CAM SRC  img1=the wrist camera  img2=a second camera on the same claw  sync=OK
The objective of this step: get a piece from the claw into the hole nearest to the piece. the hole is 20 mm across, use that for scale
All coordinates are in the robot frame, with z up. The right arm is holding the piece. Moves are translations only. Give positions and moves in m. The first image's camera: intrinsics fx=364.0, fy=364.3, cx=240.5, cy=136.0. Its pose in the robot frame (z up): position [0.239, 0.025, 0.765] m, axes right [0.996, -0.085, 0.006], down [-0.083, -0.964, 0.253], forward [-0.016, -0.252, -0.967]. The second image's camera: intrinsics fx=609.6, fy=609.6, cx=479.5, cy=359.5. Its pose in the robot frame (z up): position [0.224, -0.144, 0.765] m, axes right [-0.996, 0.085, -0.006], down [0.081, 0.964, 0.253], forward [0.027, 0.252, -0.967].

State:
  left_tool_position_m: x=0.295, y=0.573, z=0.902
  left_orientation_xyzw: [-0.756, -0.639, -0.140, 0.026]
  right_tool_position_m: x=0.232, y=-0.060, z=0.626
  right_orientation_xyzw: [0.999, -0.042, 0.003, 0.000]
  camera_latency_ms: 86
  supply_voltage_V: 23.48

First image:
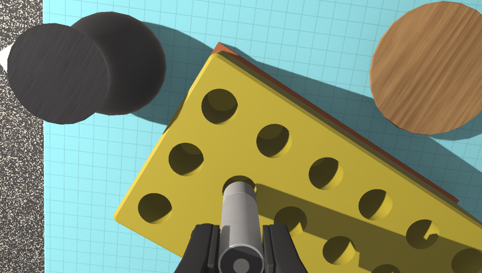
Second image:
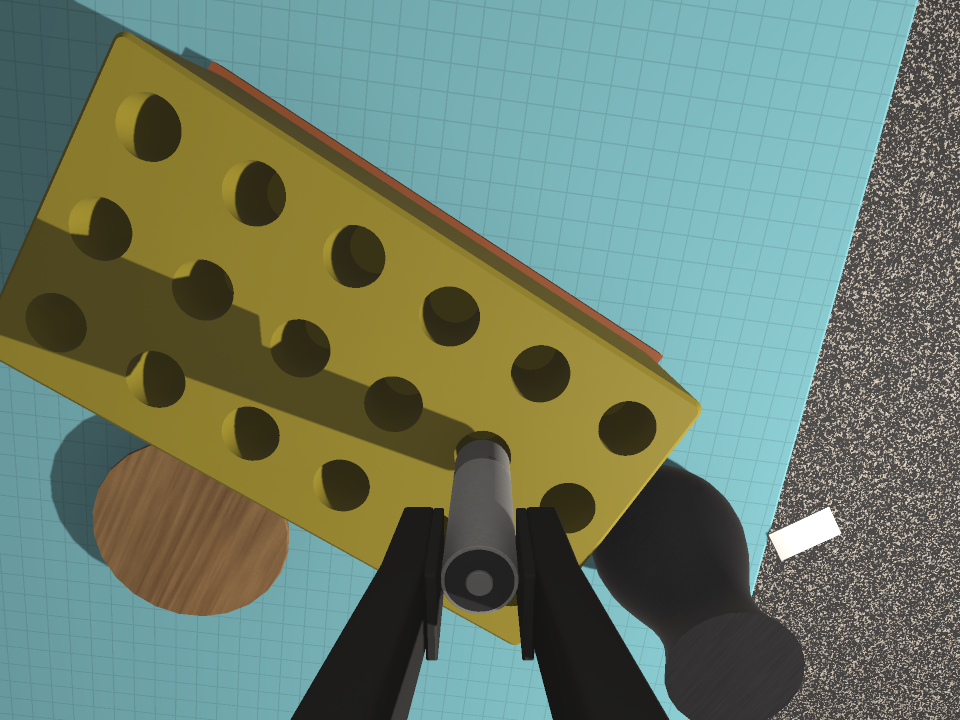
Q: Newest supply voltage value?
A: 23.48 V
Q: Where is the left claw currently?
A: x=0.295, y=0.573, z=0.902
